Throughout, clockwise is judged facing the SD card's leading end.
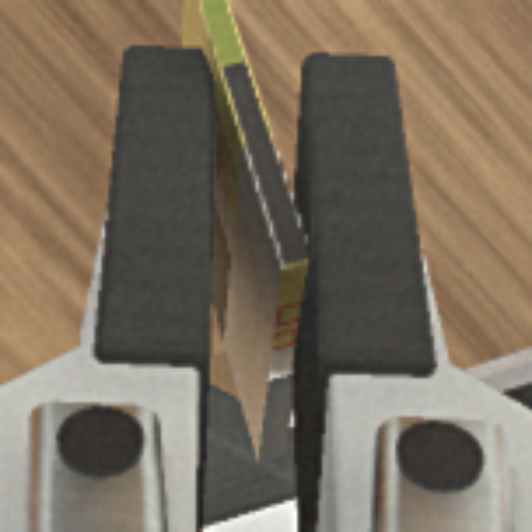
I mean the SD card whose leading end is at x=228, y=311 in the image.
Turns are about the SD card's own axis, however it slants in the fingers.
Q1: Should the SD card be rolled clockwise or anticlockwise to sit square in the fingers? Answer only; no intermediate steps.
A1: anticlockwise
